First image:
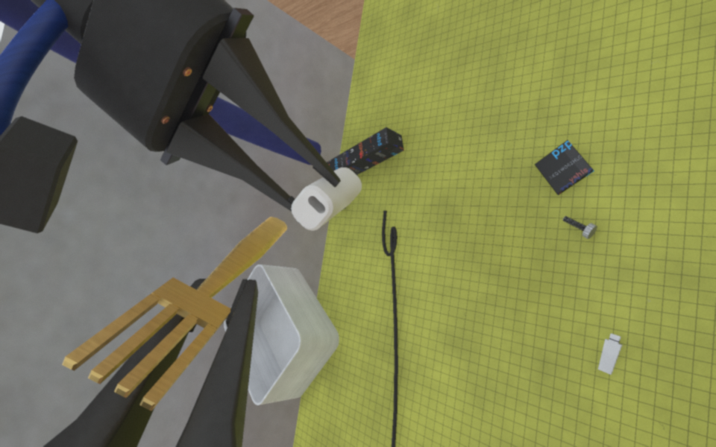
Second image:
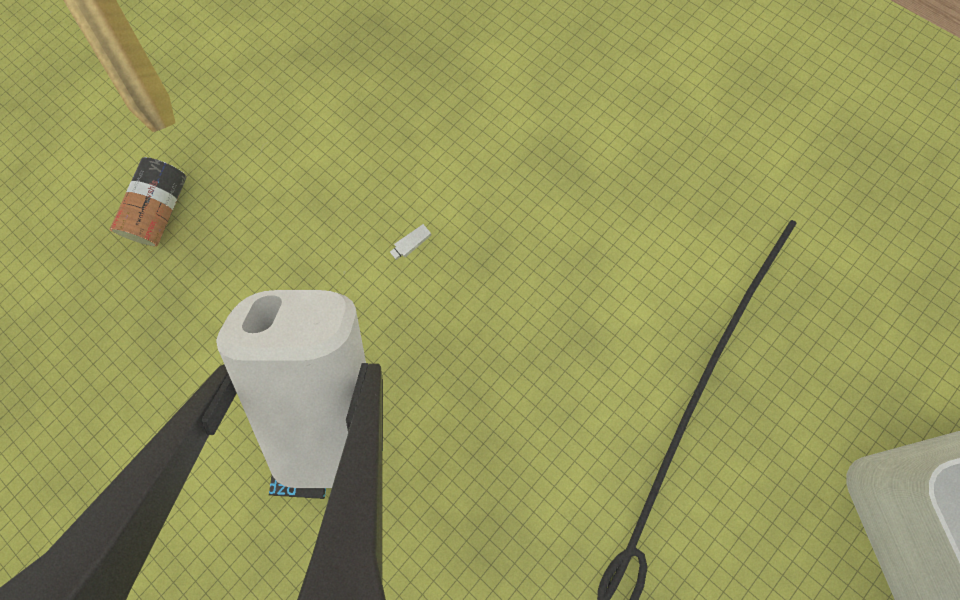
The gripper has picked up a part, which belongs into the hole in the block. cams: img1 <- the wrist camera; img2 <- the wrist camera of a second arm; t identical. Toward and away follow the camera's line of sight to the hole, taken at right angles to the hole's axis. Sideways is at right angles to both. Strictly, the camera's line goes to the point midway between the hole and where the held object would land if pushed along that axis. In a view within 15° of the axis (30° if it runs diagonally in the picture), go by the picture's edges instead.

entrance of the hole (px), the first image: (316, 204)
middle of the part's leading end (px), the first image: (279, 222)
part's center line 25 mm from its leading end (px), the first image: (263, 237)
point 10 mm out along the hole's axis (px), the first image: (308, 210)
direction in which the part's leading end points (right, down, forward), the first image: [0.08, -0.25, 0.96]
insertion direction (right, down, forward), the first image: [0.37, -0.34, 0.86]
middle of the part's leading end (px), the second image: (164, 127)
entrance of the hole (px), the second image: (262, 313)
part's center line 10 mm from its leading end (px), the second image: (126, 62)
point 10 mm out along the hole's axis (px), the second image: (249, 275)
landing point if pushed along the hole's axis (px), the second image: (237, 319)
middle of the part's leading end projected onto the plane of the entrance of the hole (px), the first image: (318, 197)

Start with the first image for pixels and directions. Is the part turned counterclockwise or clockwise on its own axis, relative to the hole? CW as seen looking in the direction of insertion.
counterclockwise

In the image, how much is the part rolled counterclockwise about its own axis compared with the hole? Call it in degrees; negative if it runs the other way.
+12

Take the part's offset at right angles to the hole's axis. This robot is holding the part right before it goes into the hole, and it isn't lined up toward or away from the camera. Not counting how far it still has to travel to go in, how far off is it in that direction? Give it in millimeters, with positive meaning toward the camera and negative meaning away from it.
+4.0 mm

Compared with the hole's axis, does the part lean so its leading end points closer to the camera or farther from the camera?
farther

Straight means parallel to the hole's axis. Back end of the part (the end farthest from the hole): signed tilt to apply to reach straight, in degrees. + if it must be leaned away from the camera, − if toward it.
18°

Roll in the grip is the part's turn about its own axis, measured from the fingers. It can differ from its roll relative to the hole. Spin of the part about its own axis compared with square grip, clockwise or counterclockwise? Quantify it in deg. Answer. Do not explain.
29 degrees clockwise

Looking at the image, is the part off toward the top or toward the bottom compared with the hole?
It's off toward the top of the image.

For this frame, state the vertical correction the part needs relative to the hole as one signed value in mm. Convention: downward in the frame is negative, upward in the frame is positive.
-3.0 mm
